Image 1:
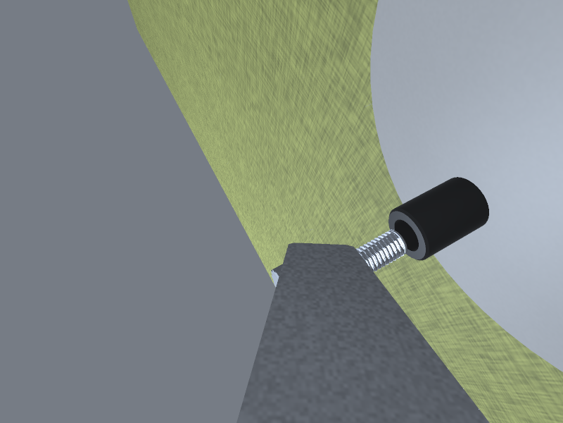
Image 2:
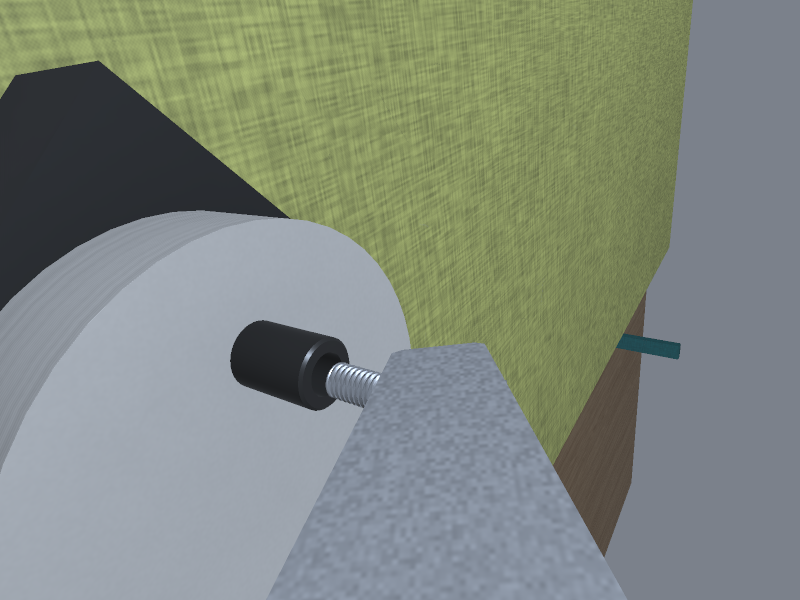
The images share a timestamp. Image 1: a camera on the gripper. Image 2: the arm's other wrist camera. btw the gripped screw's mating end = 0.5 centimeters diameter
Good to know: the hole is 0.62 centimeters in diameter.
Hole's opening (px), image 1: (406, 235)
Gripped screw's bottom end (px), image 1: (398, 241)
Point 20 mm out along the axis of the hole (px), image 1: (308, 289)
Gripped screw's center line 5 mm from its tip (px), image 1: (374, 254)
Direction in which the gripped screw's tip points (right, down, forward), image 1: [0.87, -0.43, 0.24]
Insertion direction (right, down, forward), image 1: [0.87, -0.42, 0.24]
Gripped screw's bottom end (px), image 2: (337, 379)
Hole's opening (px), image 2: (327, 374)
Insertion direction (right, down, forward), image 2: [-0.82, -0.15, 0.55]
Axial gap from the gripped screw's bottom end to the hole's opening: 0.2 cm
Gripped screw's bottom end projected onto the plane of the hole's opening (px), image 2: (325, 376)
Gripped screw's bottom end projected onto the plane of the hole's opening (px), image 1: (407, 236)
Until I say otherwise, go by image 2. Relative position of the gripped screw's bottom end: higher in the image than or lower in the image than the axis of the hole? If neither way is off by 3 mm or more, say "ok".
ok
